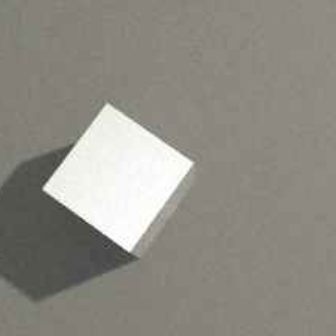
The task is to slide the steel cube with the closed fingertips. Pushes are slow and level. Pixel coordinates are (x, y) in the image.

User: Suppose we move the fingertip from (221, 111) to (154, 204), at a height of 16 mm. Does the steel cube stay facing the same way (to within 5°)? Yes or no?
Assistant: No

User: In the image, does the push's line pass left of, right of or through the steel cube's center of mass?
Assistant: Right of it

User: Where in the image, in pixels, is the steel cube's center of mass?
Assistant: (124, 184)

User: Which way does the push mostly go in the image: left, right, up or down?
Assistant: down
